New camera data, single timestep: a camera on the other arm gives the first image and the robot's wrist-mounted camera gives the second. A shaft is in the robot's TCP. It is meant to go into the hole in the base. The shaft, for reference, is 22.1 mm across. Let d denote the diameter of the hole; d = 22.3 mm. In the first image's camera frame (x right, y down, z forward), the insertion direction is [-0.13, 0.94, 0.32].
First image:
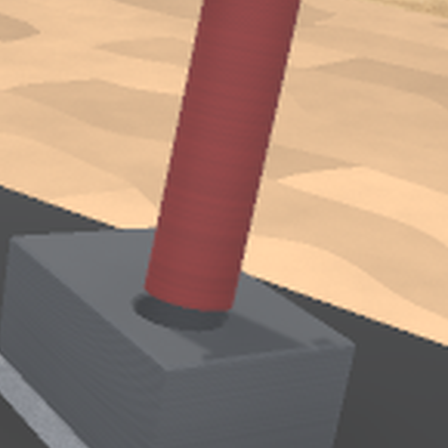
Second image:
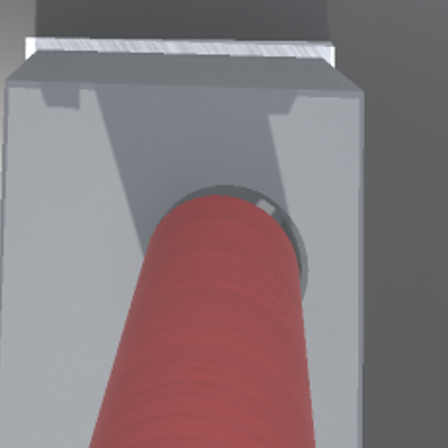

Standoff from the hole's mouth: 4.1 mm
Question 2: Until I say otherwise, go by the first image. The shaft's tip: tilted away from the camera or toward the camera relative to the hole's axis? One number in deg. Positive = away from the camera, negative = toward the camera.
-7
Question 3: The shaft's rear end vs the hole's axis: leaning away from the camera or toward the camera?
Away
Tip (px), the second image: (220, 272)
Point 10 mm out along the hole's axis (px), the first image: (186, 272)
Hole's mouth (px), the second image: (226, 267)
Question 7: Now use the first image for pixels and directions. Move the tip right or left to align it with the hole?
Left
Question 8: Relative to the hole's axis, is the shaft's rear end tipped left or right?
Right
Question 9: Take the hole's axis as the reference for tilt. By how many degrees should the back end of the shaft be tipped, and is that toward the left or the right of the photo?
2°, toward the left.
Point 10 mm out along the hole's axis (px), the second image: (232, 296)
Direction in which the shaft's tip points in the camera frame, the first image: [-0.19, 0.96, 0.20]
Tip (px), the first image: (188, 295)
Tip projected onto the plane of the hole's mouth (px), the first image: (185, 311)
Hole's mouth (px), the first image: (179, 310)
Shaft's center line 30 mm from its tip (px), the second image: (208, 400)
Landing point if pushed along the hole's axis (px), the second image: (219, 260)
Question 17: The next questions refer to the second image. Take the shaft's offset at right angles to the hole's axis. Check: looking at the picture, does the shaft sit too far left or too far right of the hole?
Too far left
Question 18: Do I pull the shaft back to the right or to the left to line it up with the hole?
right
